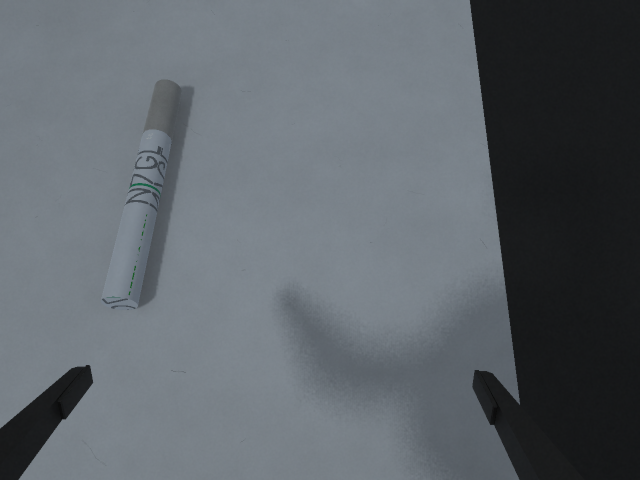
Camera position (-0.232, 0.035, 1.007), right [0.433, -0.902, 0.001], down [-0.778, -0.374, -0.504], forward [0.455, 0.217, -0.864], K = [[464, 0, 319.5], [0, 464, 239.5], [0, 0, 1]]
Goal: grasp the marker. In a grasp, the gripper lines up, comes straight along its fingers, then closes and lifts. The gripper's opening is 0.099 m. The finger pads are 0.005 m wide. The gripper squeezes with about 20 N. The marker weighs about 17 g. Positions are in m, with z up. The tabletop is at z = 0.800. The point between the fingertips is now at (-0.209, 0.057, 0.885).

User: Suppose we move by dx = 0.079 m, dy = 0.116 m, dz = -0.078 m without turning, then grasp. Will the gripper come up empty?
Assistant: No.

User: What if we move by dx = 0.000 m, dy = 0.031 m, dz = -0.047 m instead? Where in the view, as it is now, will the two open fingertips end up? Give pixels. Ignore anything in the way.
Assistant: (78, 369) and (351, 372)

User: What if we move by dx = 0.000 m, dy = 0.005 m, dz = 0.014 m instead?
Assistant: (51, 349) and (469, 354)

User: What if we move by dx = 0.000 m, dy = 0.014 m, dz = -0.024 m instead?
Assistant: (88, 373) and (406, 377)

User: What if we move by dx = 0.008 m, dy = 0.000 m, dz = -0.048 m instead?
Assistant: (163, 387) and (441, 390)

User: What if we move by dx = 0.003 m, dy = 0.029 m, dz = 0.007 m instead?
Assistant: (0, 306) and (377, 310)

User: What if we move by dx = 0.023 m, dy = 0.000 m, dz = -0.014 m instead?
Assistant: (159, 317) and (481, 321)
